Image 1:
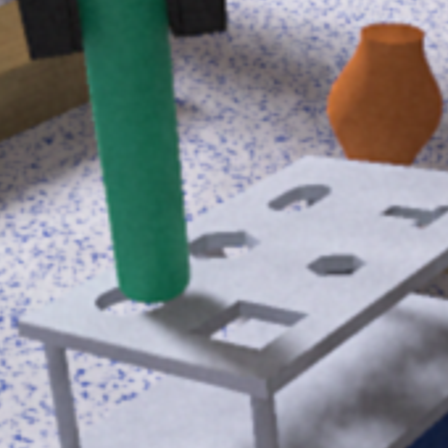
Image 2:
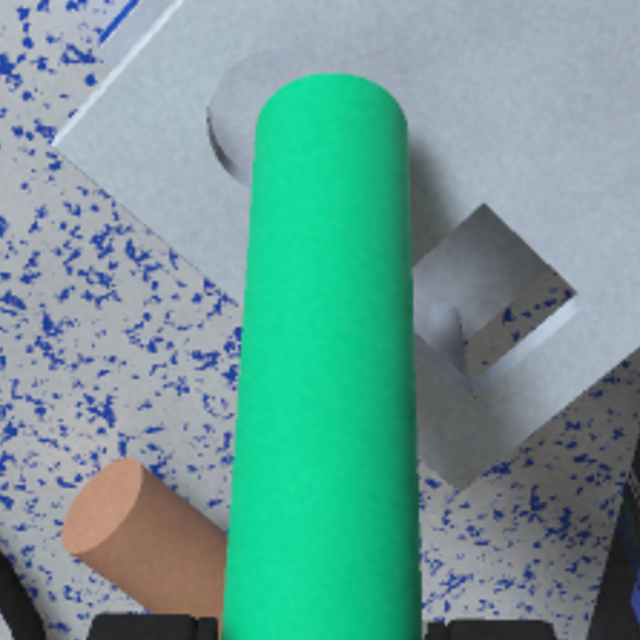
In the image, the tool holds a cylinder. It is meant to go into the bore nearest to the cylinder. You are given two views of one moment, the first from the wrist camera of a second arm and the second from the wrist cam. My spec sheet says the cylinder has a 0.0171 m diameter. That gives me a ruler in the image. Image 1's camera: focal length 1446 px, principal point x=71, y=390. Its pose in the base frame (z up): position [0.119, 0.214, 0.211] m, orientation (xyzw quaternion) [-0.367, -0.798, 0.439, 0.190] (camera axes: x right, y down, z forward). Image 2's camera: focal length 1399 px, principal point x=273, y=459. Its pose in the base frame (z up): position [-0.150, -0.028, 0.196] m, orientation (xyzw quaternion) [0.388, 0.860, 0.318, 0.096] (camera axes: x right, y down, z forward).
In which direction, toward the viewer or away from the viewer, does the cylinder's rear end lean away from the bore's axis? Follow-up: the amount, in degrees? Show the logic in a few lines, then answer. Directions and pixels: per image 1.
If it were straight, the cylinder would be seen about 68° from end-on
It's seen about 46° from end-on
Its rear end leans 68 - 46 = 22° toward the viewer, so its leading end points away from the viewer
Answer: toward, 22°
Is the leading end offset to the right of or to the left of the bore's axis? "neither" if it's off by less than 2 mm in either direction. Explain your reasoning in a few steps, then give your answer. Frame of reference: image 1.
Leading end at x=154, y=277, bore at x=132, y=298
Gap along the axis ≈ 4.2 mm
Pushed straight in, it lands at x=156, y=294
Its miss has a component of 24.0 px to the right
Scale that way ≈ 4.34 px/mm
Offset = 24.0 / 4.34 = 5.5 mm
Answer: right
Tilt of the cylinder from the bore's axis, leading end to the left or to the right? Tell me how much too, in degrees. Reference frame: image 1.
0°
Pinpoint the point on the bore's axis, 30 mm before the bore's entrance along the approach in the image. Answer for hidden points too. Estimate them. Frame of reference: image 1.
x=115, y=174
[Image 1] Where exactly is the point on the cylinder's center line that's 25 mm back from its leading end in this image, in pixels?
x=144, y=195
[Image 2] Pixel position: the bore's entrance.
x=283, y=124
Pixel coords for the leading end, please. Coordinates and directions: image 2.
x=331, y=134
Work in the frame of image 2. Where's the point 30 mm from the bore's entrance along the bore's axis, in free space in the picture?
x=273, y=227
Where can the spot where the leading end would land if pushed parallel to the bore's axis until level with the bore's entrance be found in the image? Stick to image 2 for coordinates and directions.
x=331, y=122
